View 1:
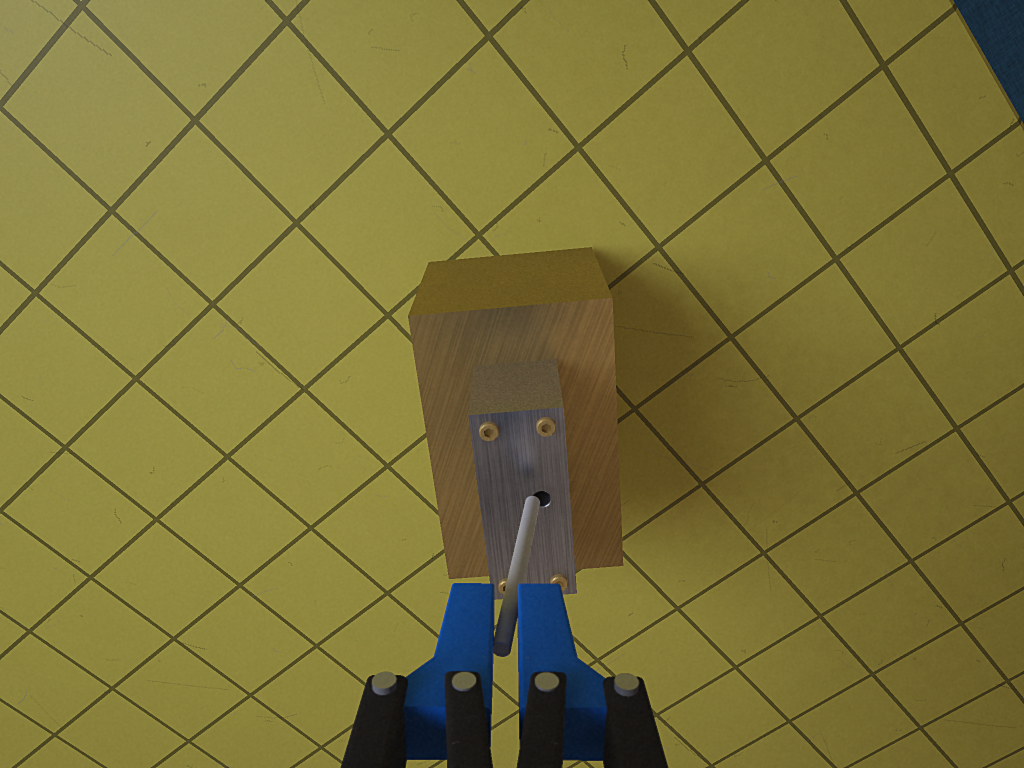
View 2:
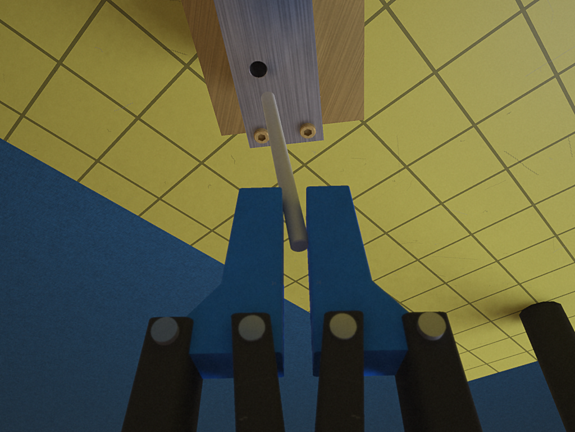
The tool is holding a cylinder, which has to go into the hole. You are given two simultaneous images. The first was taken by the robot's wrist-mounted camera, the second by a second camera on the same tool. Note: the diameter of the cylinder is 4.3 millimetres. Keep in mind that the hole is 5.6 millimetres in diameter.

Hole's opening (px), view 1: (541, 499)
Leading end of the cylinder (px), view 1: (532, 501)
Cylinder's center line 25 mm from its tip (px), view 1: (521, 552)
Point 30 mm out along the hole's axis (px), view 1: (545, 559)
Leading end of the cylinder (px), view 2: (267, 97)
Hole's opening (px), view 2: (258, 69)
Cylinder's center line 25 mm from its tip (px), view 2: (278, 145)
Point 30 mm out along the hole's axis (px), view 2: (253, 124)
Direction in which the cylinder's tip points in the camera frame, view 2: [-0.15, -0.72, 0.67]
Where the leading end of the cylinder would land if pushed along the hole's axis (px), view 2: (268, 82)
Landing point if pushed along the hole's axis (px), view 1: (532, 486)
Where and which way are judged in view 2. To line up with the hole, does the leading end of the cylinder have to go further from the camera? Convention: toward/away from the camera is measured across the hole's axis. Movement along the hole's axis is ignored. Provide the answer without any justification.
No
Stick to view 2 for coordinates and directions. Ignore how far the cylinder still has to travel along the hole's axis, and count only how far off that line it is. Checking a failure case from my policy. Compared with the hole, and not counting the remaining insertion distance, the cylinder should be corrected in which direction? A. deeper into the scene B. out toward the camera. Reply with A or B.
B
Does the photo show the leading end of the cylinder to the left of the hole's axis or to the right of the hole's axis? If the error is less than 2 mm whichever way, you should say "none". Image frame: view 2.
Right
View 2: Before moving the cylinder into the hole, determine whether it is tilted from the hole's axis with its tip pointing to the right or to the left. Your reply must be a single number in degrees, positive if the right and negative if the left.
-8
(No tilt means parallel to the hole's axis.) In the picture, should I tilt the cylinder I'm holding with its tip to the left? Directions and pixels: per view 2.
No
